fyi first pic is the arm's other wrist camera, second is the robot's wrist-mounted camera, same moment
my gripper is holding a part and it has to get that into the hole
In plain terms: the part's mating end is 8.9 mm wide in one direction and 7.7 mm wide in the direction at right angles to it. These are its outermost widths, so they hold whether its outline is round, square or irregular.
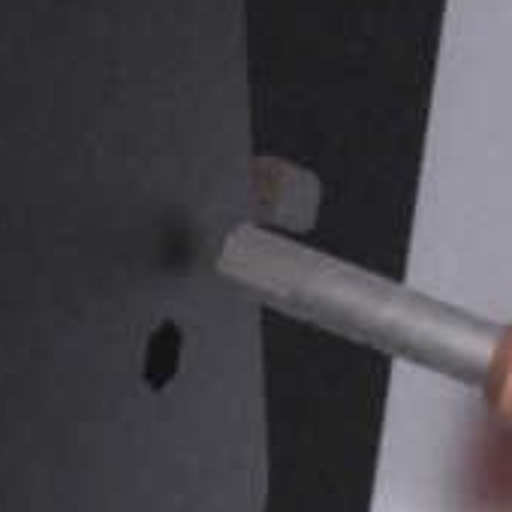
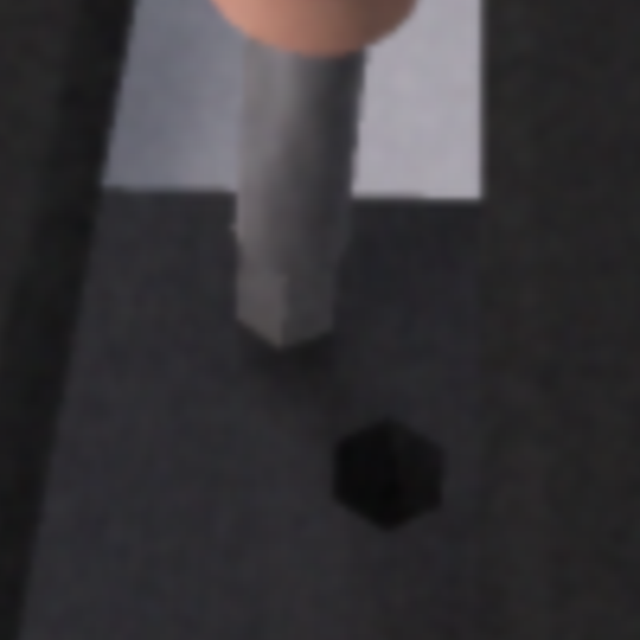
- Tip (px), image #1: (229, 253)
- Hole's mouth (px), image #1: (163, 355)
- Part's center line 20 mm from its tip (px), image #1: (376, 312)
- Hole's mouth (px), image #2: (387, 473)
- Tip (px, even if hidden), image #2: (285, 303)
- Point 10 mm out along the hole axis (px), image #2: (377, 388)
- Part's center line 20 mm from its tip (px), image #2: (297, 145)
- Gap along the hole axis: 2.9 mm
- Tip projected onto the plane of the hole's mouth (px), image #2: (288, 327)
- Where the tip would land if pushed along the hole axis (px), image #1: (207, 248)
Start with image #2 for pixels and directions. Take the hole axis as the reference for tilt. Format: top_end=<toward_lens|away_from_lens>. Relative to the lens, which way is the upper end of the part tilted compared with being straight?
top_end=toward_lens
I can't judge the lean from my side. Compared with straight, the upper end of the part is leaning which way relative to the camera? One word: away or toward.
toward
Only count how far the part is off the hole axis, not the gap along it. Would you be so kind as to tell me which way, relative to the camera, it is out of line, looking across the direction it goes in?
Away from the camera
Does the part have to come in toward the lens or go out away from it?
in
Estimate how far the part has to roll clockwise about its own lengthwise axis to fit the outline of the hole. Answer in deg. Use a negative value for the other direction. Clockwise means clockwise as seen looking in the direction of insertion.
0.0
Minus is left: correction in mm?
6.2 mm
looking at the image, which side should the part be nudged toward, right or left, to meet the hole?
right
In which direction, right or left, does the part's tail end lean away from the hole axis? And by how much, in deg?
8.3° right
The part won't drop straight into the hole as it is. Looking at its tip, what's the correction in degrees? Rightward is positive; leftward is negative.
+8.3°
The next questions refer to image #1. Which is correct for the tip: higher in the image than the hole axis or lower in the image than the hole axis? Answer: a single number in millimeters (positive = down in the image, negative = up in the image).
-14.2
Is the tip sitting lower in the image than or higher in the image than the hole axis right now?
Higher
